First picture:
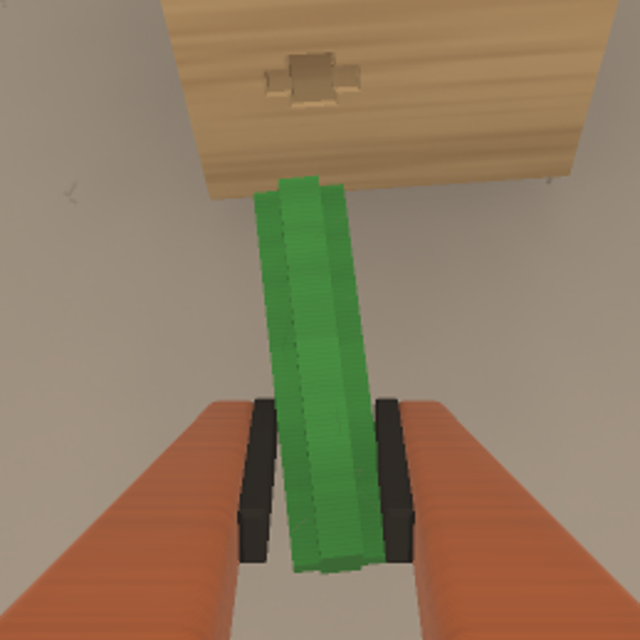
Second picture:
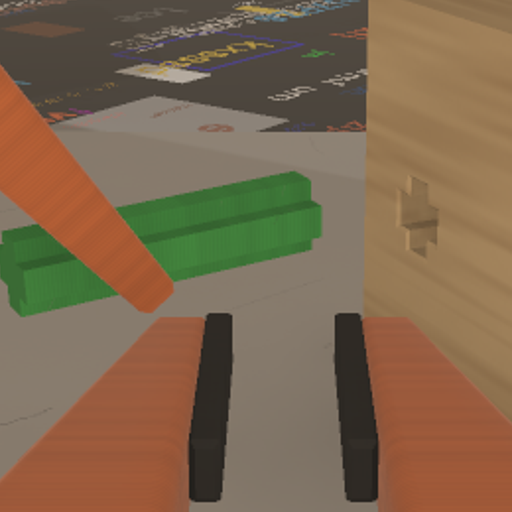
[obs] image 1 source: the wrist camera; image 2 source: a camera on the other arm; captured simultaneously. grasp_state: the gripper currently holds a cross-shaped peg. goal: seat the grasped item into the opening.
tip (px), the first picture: (298, 196)
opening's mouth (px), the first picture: (311, 81)
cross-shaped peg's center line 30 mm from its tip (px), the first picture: (330, 472)
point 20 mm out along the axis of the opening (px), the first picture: (321, 245)
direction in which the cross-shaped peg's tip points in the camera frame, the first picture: [-0.11, -0.95, 0.28]
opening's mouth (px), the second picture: (416, 218)
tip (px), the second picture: (303, 210)
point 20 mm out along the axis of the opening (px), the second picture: (278, 239)
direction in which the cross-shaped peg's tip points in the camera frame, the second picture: [0.88, -0.22, 0.42]
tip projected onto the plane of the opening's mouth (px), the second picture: (409, 195)
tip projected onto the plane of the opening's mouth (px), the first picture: (291, 69)
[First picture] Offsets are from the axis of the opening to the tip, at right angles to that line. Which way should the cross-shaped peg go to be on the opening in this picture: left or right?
right
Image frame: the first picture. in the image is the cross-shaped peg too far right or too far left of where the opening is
too far left
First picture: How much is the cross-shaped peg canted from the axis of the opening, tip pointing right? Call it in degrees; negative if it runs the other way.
-3
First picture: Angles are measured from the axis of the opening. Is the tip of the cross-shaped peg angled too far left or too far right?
Too far left
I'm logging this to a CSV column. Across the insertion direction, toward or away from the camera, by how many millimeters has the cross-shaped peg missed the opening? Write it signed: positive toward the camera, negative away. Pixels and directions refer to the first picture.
3
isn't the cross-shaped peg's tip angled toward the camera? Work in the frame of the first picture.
yes
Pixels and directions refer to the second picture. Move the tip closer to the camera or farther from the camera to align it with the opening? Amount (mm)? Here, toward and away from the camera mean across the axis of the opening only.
closer, 1 mm
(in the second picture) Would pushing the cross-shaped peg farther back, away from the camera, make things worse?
Yes
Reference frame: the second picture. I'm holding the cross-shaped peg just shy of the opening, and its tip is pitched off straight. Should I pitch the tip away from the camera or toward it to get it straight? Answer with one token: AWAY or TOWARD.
TOWARD
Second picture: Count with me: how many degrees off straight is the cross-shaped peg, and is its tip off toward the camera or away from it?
2 degrees, away from the camera.
